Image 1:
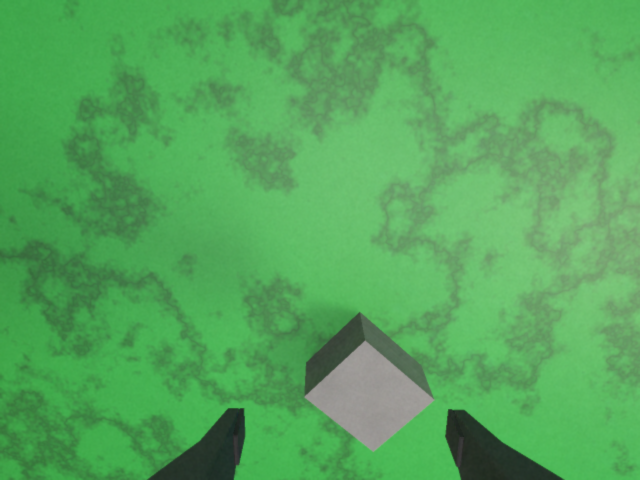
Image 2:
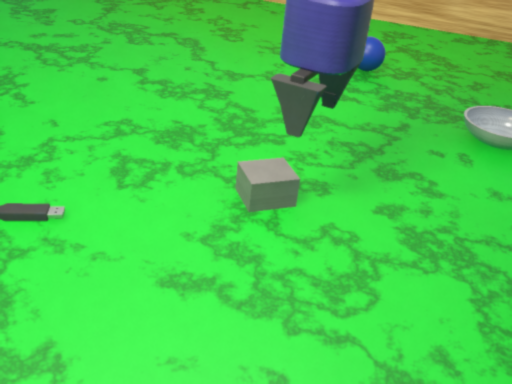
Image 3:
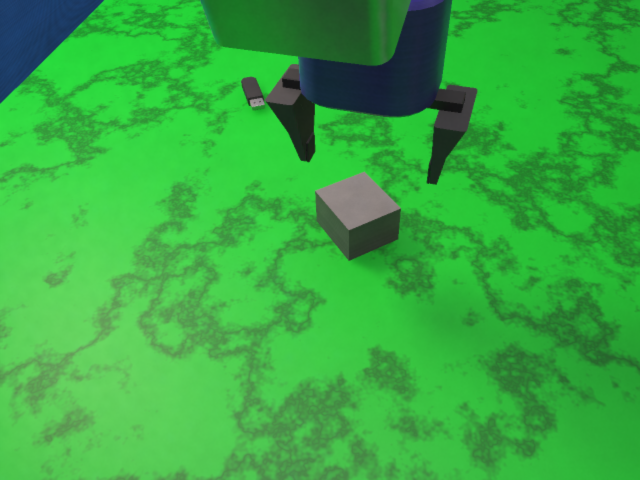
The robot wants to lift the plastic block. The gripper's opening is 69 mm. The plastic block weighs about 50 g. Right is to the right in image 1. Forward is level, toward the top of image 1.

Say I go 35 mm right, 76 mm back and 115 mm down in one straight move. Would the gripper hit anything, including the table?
Yes
